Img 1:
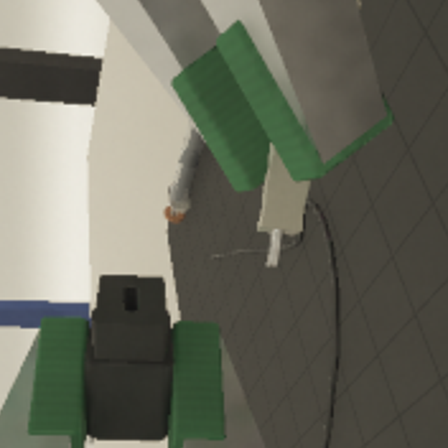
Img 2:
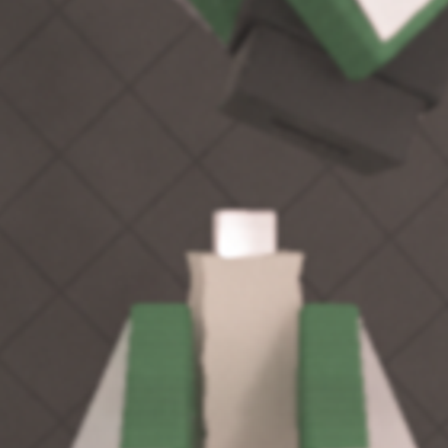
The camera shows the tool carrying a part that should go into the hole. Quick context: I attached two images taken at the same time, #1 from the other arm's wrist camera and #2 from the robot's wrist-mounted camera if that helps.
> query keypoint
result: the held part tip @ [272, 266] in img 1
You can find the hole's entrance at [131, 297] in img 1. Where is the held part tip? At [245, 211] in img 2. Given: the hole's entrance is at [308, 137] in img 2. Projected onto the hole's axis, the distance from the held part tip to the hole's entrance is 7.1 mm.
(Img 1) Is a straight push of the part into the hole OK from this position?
Not yet. Swing the part's back end 2.1° left and 21.1° to the near side, pivoting on its leading end. Roll it 10.2° counterclockwise, as seen from its back end. Move the part 24 mm left and 3 mm to the near side. Then push it straight in.

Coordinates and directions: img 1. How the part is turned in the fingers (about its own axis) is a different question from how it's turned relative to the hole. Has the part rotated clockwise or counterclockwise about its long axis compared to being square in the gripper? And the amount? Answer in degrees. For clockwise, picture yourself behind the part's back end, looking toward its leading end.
clockwise, 21.1°
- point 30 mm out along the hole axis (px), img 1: [137, 120]
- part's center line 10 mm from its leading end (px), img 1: [281, 207]
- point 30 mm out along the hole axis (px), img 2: [223, 381]
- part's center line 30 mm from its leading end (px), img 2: [245, 408]
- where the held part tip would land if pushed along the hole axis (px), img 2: [261, 165]
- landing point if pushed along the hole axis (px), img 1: [266, 302]

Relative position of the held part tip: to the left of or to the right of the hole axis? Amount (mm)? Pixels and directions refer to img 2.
left, 5 mm

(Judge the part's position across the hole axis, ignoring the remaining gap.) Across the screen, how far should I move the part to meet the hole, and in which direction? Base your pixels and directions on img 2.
5 mm to the right

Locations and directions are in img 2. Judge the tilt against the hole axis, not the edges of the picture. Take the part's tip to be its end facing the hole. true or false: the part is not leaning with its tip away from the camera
true

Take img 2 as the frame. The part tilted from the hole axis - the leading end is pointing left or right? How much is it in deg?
left, 19.3°

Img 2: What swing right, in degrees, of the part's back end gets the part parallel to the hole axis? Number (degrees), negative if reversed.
-19.3
